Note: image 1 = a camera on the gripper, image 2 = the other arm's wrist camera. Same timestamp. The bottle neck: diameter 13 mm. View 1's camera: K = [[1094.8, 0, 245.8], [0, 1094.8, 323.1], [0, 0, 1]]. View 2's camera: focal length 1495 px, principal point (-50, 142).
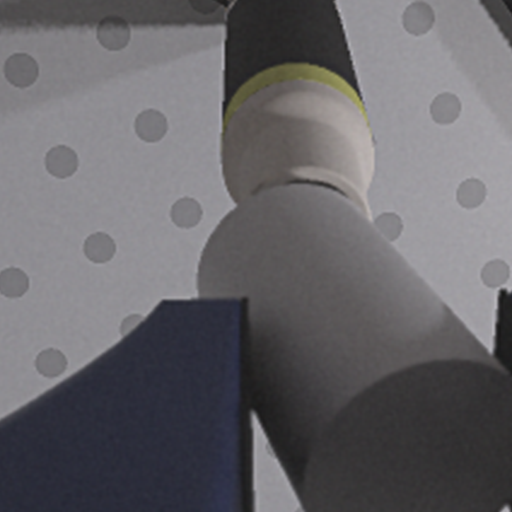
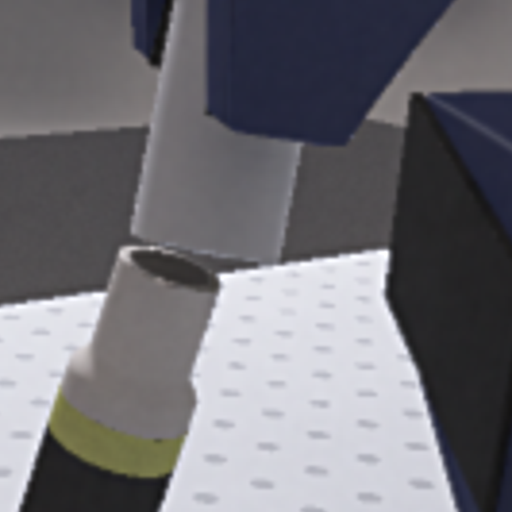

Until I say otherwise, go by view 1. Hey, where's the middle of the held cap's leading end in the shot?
(287, 270)
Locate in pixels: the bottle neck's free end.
(305, 229)
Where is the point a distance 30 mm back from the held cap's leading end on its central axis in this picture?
(412, 452)
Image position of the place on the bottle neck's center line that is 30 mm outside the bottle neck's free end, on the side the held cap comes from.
(325, 415)
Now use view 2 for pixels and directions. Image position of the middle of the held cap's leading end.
(203, 249)
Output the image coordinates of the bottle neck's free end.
(171, 267)
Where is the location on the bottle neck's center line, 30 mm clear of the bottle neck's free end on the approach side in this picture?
(250, 33)
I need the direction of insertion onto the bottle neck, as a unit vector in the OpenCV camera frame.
[-0.27, 0.93, 0.27]
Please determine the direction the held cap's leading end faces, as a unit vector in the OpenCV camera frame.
[-0.18, 0.98, 0.01]
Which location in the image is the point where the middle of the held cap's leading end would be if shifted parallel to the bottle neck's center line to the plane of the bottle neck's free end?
(194, 277)
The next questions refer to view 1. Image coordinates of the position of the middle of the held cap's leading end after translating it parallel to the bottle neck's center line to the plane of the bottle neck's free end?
(285, 251)
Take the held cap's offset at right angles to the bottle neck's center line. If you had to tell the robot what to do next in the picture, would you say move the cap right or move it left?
I'd say move it right.
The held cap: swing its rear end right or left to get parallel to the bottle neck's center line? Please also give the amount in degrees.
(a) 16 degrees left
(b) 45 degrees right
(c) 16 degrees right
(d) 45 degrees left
a
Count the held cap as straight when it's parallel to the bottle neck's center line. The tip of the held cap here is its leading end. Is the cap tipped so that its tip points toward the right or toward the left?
Its tip points toward the left.
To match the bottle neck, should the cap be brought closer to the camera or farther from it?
Closer
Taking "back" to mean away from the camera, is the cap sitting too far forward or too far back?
too far back
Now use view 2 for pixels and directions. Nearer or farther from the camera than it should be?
nearer
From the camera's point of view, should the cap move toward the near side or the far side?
Toward the far side.
